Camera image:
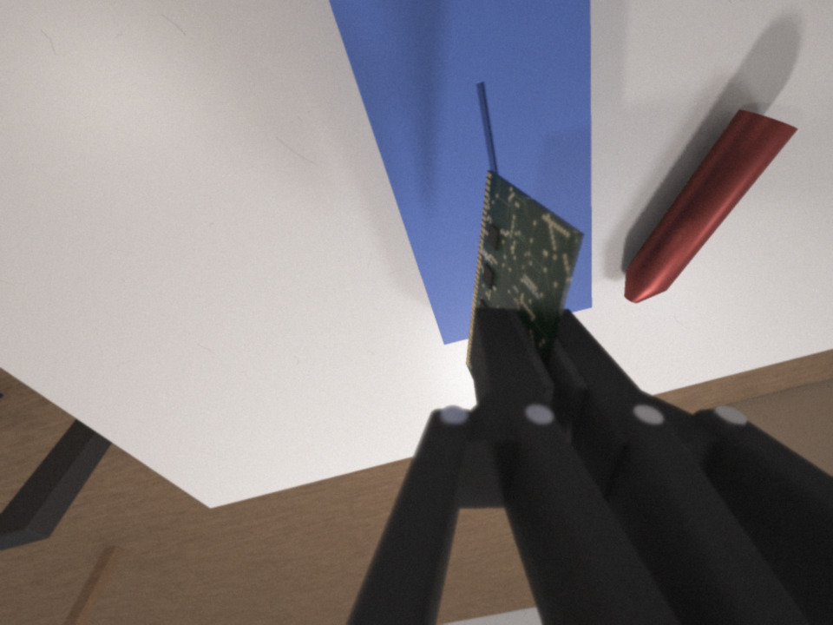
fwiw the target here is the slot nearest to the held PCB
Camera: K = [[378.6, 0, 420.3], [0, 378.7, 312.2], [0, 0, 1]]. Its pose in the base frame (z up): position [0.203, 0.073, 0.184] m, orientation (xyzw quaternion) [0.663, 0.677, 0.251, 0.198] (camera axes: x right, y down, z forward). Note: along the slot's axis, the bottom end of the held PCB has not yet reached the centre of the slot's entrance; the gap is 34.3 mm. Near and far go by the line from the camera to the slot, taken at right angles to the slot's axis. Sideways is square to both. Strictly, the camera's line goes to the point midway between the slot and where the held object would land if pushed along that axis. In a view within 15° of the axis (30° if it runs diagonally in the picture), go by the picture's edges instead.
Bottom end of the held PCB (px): (476, 281)
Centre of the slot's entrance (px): (497, 192)
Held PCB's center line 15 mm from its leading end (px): (490, 302)
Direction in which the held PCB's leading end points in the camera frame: [-0.19, -0.55, 0.82]
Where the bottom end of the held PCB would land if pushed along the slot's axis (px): (462, 240)
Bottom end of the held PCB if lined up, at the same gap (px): (520, 227)
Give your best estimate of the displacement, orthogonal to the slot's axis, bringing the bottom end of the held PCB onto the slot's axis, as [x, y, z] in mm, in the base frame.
[-22.2, 12.4, 0.0]
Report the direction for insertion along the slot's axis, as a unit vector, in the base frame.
[0.00, 0.00, -1.00]
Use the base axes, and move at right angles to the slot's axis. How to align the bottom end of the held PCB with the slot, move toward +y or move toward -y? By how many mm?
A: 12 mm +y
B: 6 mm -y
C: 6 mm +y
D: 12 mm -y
A
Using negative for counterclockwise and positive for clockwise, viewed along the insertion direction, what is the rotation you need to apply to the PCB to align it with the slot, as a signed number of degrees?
-17°
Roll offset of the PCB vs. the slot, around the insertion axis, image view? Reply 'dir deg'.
cw 17
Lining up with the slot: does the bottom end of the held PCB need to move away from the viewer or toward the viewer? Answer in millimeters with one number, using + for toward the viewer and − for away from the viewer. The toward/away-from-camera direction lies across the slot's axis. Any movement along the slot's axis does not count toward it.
+13
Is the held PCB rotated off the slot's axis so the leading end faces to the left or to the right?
Left
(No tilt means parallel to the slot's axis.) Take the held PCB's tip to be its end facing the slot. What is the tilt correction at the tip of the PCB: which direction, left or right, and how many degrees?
Right, 8°
